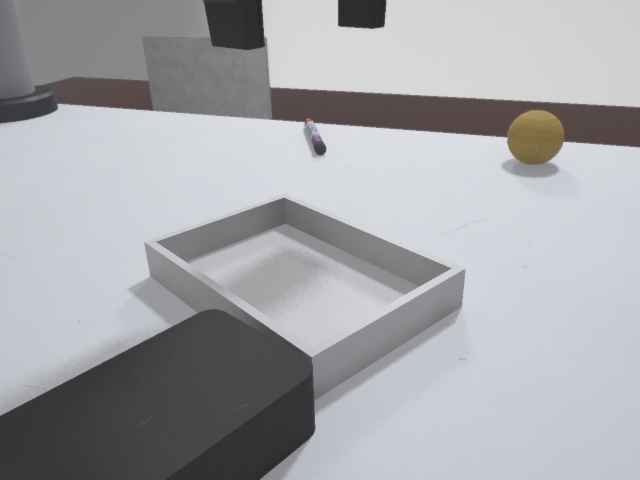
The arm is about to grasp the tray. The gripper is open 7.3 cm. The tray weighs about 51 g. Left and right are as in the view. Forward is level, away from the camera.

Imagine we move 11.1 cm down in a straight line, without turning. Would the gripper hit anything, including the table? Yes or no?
Yes
